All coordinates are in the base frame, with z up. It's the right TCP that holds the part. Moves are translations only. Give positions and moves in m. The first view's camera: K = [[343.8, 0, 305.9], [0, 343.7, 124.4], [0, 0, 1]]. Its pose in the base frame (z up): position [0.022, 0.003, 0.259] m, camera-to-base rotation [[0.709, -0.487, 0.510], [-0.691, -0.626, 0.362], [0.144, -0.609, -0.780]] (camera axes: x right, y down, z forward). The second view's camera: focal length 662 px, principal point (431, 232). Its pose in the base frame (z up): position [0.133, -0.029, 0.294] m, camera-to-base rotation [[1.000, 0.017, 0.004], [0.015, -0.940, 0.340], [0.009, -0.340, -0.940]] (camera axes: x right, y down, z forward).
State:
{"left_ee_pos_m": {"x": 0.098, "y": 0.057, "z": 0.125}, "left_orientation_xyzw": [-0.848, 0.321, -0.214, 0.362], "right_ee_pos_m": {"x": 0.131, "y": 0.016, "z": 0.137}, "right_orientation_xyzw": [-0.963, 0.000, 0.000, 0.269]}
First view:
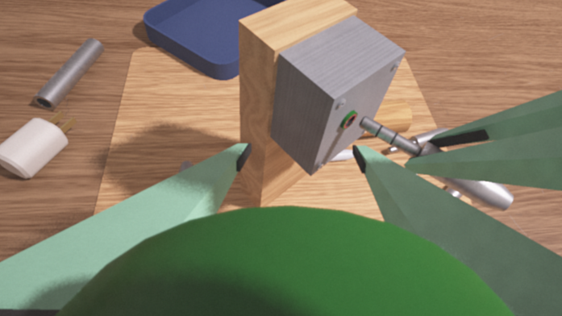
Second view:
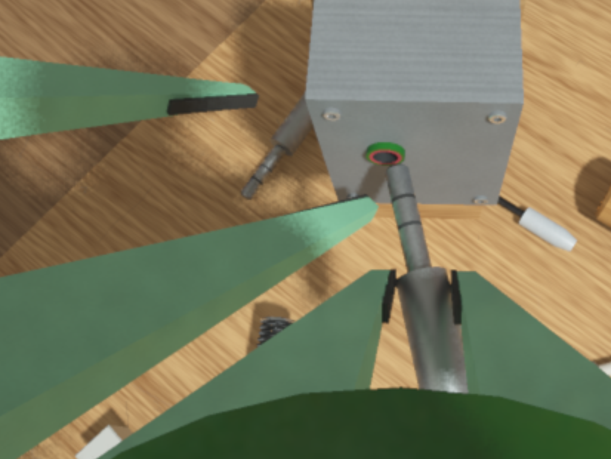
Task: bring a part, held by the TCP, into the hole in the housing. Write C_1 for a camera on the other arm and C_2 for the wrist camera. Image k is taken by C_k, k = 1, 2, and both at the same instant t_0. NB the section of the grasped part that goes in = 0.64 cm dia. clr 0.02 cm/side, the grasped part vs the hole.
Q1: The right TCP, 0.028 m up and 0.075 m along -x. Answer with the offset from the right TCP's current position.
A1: {"x": -0.075, "y": 0.000, "z": 0.028}
